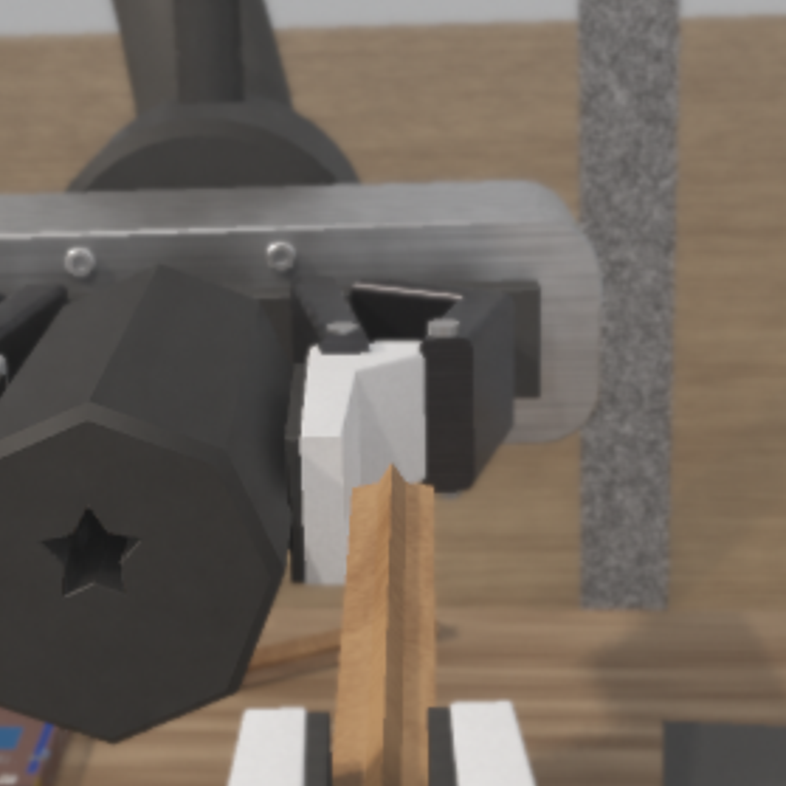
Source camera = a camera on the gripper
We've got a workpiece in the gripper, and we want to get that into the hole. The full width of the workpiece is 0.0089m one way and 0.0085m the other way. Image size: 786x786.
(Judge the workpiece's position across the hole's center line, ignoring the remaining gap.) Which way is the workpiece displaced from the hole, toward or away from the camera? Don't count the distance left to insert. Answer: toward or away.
toward
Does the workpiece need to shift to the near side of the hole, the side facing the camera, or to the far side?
far
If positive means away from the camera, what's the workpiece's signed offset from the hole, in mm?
-14.3 mm
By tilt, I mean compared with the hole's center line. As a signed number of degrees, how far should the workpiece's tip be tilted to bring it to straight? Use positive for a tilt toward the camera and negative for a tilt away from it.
-11°
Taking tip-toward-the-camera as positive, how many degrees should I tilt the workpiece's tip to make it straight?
-11 degrees
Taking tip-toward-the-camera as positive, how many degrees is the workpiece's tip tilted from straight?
11 degrees
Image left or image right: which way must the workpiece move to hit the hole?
Image left
